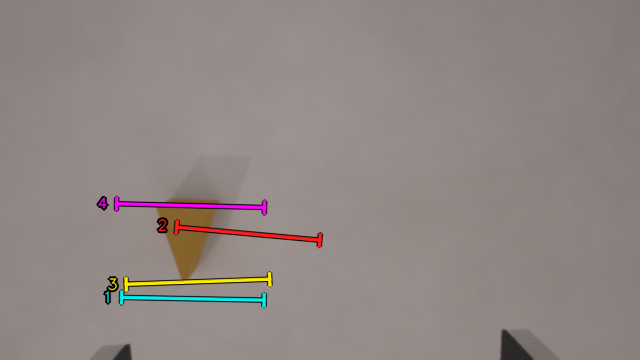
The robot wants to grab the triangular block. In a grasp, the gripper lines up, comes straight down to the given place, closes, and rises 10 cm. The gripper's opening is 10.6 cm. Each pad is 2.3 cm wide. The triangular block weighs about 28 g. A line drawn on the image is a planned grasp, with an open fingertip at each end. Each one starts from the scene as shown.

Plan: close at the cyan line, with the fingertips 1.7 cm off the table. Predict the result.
The fingers miss it, and close on air.

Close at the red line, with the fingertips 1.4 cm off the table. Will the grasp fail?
Yes
